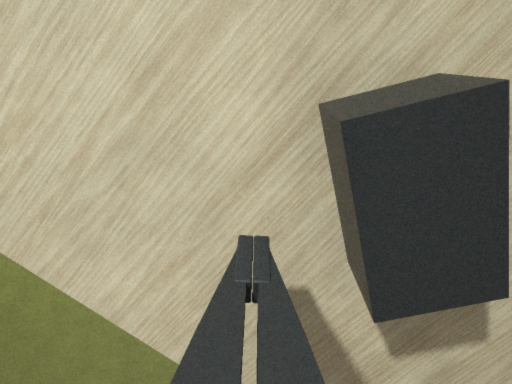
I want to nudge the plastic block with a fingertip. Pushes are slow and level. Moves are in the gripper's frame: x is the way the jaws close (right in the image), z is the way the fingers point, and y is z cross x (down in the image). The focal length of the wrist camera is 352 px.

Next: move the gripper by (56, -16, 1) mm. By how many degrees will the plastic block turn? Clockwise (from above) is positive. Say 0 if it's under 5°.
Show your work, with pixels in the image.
The push goes from (253, 245) to (404, 212).
In the image, it goes mostly right.
The center of mass is at (407, 194). Projected to the push's height, it's at (421, 207).
The push's line passes through the center of mass.
Pushing right, through the center of mass, slides it with almost no turn.
Answer: 0
